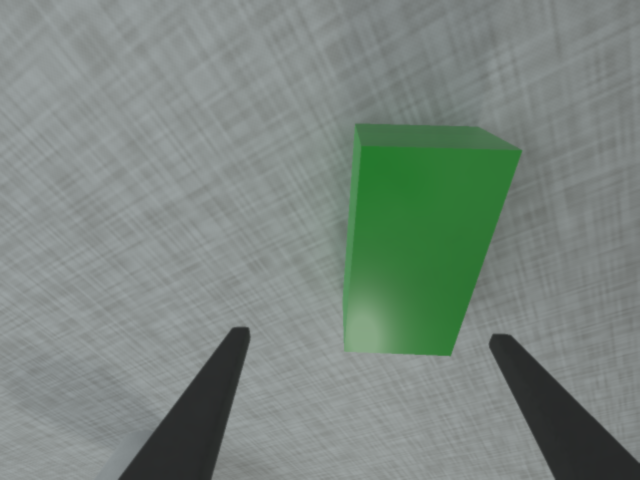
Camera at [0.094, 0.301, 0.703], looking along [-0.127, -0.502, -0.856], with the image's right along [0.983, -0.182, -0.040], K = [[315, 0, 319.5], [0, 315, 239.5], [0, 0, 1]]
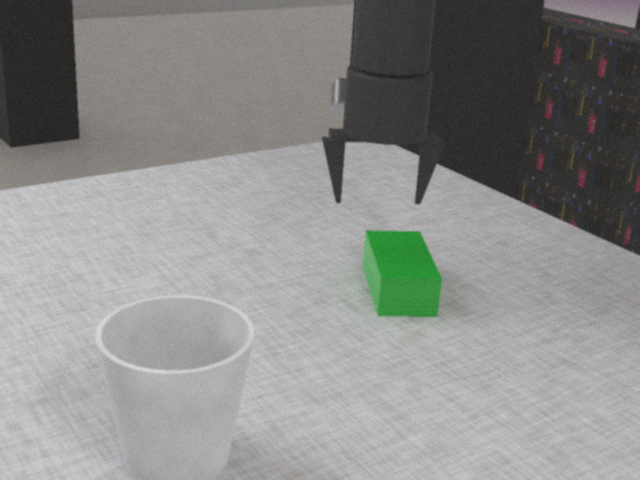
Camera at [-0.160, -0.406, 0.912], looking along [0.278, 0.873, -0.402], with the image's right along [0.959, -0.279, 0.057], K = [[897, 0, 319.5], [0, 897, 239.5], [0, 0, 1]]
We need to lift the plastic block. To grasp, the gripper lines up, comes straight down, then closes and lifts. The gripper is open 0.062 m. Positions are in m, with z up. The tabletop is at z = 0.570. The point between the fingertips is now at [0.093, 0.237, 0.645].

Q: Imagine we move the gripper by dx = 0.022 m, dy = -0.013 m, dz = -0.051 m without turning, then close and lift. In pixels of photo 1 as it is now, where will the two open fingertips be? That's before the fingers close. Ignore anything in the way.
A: [338, 254] and [491, 257]

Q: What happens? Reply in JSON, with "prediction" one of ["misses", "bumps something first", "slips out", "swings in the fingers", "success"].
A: {"prediction": "success"}
